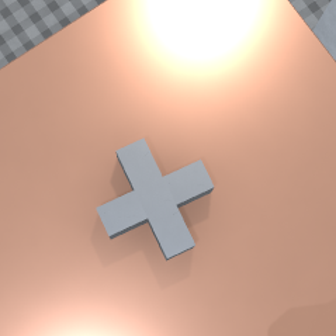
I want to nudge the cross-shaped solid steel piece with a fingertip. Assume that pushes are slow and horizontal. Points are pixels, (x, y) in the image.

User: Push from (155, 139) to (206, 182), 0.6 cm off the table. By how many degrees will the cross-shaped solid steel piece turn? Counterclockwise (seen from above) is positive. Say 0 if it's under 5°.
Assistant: -25
